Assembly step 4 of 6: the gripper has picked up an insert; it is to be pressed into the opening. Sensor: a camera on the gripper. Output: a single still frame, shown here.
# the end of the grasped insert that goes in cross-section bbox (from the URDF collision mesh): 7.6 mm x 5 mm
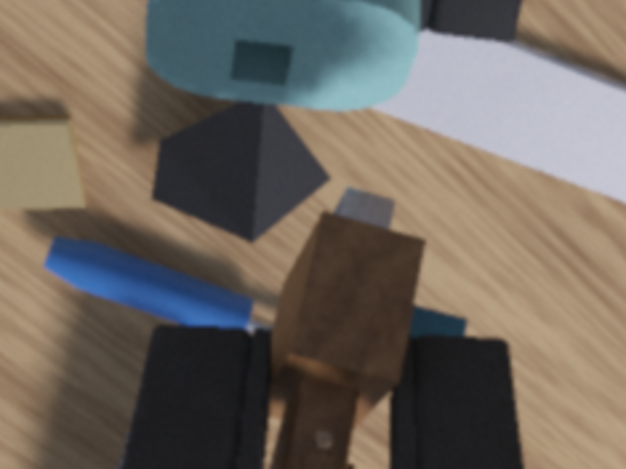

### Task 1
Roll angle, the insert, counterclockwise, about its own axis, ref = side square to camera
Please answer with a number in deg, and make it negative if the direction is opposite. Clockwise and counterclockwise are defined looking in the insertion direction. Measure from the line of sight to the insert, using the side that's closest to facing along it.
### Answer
-8
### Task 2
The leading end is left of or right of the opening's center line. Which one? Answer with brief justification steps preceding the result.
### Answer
Leading end at (362, 206), opening at (261, 63)
Gap along the axis ≈ 12.4 mm
Pushed straight in, it lands at (367, 96)
Its miss has a component of 107.3 px right
Scale that way ≈ 10.0 px/mm
Offset = 107.3 / 10.0 = 10.7 mm
=> Right
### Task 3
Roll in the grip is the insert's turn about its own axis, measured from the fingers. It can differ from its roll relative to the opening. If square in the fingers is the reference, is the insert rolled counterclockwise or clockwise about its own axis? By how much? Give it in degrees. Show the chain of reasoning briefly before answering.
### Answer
Across its leading end, its midline runs from (338, 200) to (386, 213)
Square in the fingers, that would run from (337, 202) to (387, 211)
So it's rolled about 11° clockwise
=> Clockwise, 11°
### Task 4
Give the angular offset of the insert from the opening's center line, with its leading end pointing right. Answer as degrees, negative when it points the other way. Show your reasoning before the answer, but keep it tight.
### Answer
Leading end at (362, 206)
20 mm back along its center line: (322, 394)
If it were straight, that would be at (354, 400)
The difference has a component of 33.0 px left
At about 10.62 px/mm, that's 33.0 / 10.62 = 3.1 mm
Its back end leans asin(3.1 / 20) = 9° that way, so its leading end points right
=> 9
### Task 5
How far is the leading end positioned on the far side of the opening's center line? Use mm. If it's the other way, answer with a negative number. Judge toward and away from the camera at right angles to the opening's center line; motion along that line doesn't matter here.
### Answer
5.4
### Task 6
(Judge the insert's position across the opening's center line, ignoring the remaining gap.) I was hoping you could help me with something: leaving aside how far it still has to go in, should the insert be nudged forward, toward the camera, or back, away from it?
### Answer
forward
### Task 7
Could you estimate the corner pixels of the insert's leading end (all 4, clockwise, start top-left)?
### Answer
(346, 185), (396, 199), (377, 227), (330, 214)
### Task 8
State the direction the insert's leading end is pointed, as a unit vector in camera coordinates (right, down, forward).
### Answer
[0.16, -0.90, 0.40]
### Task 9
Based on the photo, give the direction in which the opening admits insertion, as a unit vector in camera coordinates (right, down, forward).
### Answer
[0.00, -0.93, 0.36]
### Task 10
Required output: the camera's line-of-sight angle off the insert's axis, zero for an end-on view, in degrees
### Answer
65°
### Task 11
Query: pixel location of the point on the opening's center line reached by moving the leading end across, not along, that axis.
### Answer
(253, 177)
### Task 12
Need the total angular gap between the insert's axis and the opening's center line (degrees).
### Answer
9°
